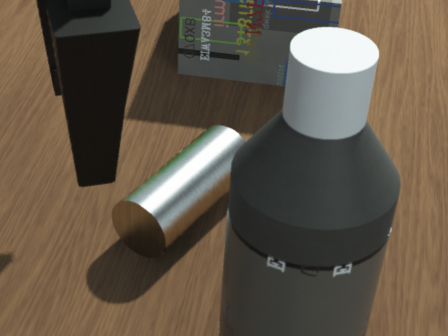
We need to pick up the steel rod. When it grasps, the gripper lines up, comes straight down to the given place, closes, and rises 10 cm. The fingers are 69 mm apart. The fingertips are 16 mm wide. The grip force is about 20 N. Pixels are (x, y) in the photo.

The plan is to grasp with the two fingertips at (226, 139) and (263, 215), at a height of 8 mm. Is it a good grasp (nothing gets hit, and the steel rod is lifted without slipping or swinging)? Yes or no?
No
